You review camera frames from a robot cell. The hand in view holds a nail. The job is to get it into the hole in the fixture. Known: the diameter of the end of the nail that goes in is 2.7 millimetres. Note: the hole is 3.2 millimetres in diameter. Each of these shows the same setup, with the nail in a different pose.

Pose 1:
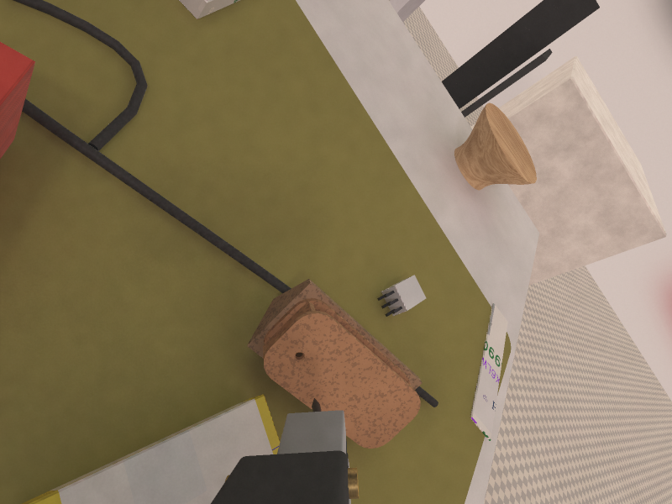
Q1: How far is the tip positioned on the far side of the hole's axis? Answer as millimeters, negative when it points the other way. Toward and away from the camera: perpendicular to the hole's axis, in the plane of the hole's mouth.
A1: -0.2
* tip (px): (314, 398)
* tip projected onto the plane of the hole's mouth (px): (306, 354)
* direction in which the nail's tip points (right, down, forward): [-0.17, -0.24, 0.96]
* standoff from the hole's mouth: 27.6 mm

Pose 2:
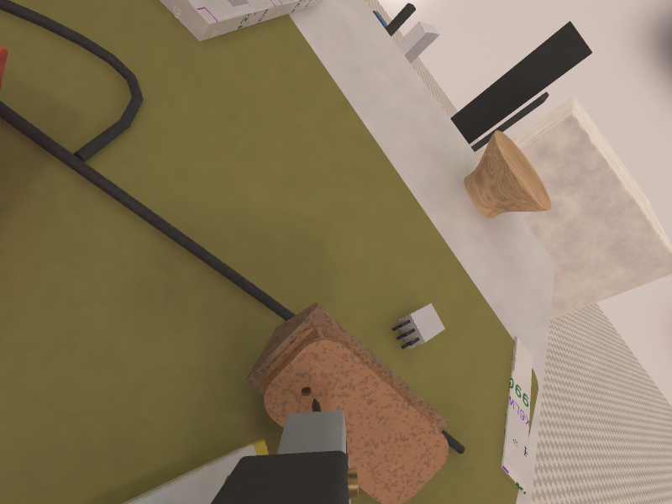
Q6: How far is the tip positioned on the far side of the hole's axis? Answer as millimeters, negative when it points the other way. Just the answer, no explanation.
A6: 0.9
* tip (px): (314, 398)
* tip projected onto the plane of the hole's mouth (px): (313, 393)
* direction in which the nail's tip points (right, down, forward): [-0.17, -0.24, 0.96]
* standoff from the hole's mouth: 3.4 mm

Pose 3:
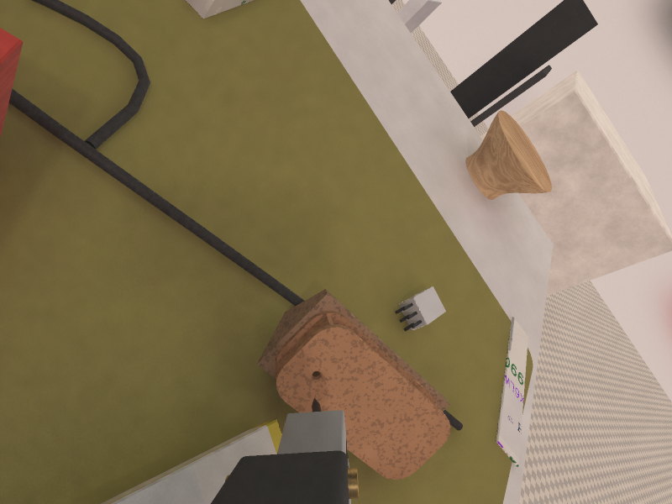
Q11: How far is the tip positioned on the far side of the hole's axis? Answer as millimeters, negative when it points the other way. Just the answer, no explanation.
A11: 1.9
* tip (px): (314, 398)
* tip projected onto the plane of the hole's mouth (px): (311, 382)
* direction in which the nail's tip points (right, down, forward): [-0.17, -0.24, 0.96]
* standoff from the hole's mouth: 9.4 mm

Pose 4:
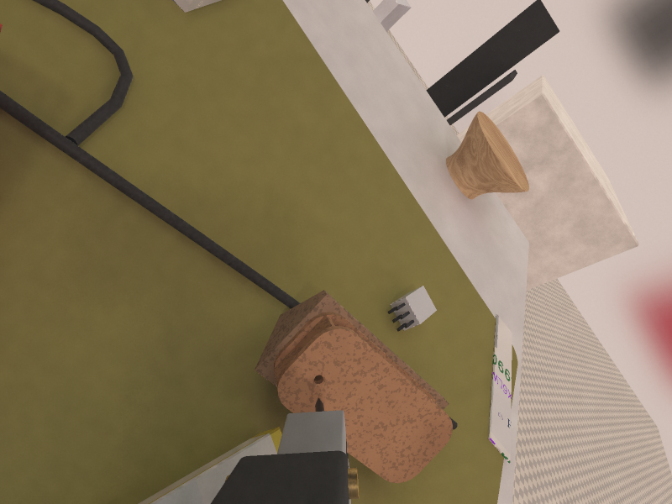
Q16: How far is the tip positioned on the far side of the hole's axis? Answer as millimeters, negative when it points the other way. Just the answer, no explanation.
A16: 3.0
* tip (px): (318, 398)
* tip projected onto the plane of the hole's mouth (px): (315, 390)
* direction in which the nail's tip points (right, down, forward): [-0.12, -0.25, 0.96]
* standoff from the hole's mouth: 4.7 mm

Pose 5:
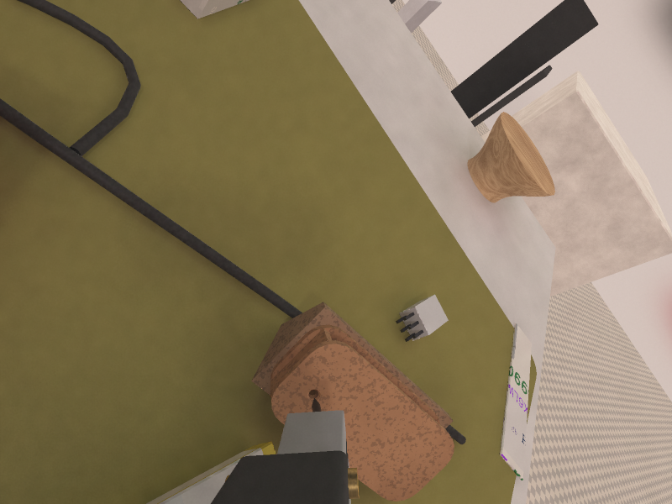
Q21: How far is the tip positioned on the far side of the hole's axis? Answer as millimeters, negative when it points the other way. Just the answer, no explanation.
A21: 0.0
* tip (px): (314, 398)
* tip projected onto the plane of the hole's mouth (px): (313, 395)
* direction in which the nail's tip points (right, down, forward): [-0.17, -0.24, 0.96]
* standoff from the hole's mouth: 1.9 mm

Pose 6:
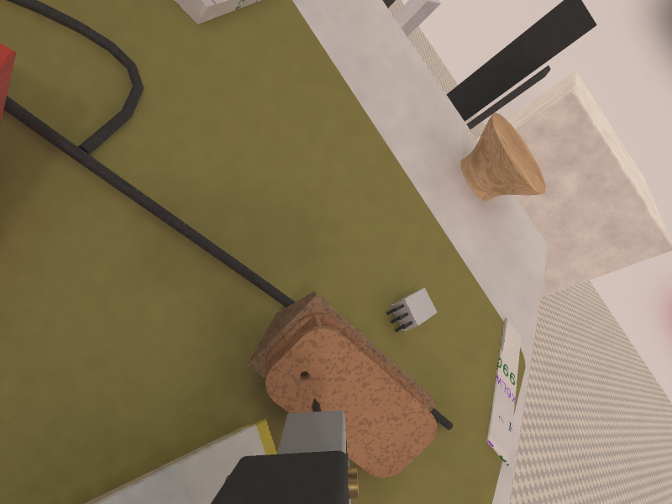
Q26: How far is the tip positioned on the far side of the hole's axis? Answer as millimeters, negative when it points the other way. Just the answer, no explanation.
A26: 0.8
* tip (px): (314, 398)
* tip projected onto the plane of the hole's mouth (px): (310, 377)
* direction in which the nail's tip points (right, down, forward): [-0.17, -0.24, 0.96]
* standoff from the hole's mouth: 13.0 mm

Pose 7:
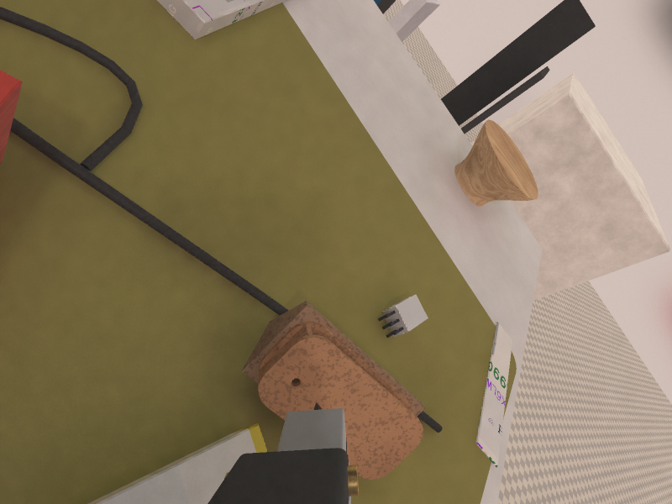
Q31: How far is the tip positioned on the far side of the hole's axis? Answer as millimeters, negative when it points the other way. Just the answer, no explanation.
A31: -3.3
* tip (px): (316, 403)
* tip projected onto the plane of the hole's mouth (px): (310, 372)
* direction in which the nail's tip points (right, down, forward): [-0.15, -0.20, 0.97]
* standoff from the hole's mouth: 19.4 mm

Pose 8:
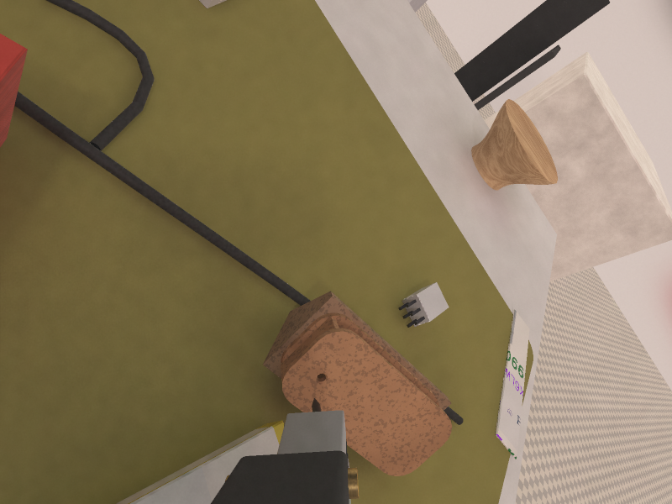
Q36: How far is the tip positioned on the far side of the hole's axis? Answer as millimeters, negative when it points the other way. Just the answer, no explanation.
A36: -0.8
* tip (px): (314, 398)
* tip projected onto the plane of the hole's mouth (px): (311, 378)
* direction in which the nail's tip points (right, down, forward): [-0.17, -0.24, 0.96]
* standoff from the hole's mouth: 11.1 mm
